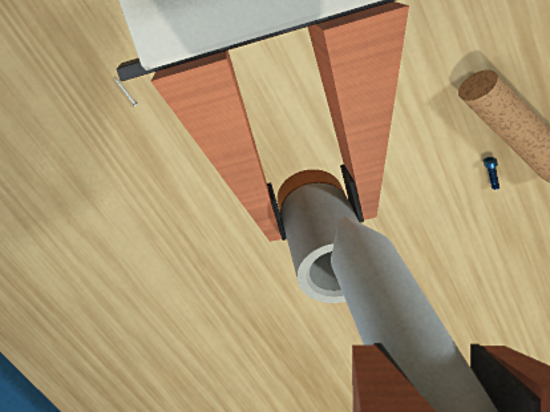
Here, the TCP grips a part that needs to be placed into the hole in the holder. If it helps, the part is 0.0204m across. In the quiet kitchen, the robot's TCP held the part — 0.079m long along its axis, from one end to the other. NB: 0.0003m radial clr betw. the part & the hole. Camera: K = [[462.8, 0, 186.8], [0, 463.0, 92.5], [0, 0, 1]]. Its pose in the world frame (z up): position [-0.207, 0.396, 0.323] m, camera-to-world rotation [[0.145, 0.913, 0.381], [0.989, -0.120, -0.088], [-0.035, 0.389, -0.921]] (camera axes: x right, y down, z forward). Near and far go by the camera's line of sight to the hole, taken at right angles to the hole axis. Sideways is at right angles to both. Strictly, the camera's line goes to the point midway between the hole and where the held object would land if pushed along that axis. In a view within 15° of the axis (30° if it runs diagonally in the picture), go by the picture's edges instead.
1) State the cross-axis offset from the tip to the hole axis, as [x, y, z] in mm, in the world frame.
[24.9, -2.7, -0.9]
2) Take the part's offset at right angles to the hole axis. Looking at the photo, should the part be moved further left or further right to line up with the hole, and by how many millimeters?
Further left, 9.3 mm
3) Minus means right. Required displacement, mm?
9.3 mm
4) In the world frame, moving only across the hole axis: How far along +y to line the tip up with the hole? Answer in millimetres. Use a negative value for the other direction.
-2.7
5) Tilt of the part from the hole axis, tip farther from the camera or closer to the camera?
Farther
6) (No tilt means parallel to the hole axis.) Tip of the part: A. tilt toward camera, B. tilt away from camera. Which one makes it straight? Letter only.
A
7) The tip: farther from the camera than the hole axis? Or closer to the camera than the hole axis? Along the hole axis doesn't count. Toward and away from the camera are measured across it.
Closer
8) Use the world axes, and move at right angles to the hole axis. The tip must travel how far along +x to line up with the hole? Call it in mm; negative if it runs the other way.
24.9
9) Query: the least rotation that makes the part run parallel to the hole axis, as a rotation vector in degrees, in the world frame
[1, 5, 0]
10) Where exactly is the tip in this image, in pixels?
(345, 222)
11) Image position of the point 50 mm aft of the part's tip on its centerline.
(405, 340)
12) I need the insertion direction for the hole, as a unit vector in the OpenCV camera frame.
[0.01, -0.42, 0.91]
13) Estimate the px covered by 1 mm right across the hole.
2.7
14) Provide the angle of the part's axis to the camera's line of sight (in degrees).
39°
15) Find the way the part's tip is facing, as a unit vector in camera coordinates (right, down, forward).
[0.01, -0.34, 0.94]
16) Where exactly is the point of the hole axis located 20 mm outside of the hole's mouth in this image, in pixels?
(354, 319)
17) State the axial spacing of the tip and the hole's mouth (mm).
0.4 mm
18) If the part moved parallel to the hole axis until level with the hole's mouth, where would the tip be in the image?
(345, 222)
